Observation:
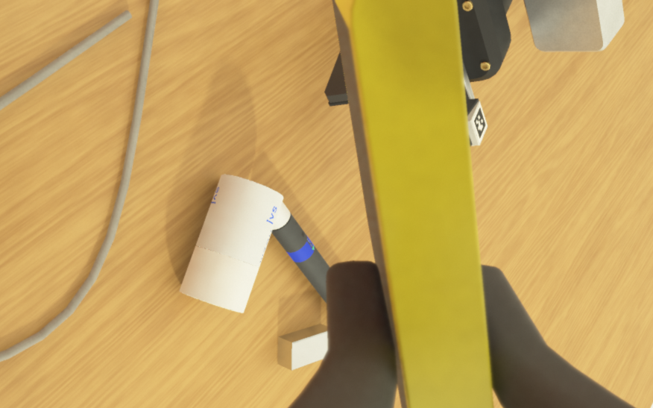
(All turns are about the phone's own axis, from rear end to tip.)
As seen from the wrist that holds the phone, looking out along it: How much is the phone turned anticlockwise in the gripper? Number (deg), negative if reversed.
11.6
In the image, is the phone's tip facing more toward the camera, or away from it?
Away
